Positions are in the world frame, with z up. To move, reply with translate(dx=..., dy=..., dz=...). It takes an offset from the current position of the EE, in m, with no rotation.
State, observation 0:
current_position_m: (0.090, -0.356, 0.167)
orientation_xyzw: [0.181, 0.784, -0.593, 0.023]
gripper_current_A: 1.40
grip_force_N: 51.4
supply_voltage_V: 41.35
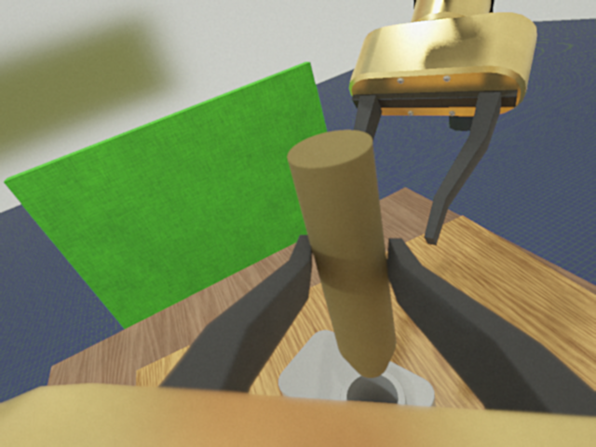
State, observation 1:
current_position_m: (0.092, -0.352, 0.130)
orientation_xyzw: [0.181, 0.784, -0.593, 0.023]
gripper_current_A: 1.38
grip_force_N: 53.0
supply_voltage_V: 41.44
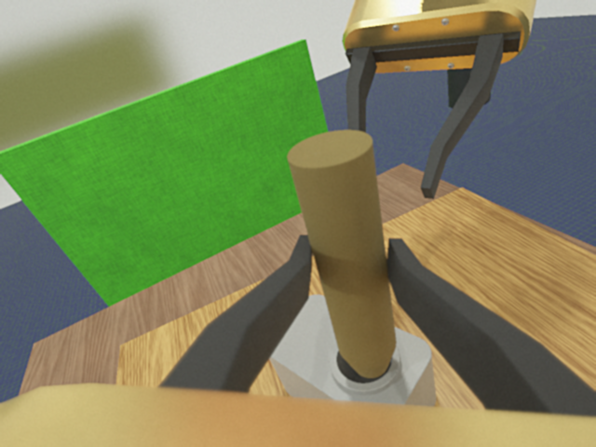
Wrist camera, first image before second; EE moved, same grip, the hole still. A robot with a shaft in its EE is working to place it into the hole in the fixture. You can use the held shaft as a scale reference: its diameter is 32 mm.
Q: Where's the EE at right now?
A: (0.092, -0.352, 0.130)
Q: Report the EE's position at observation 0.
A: (0.090, -0.356, 0.167)
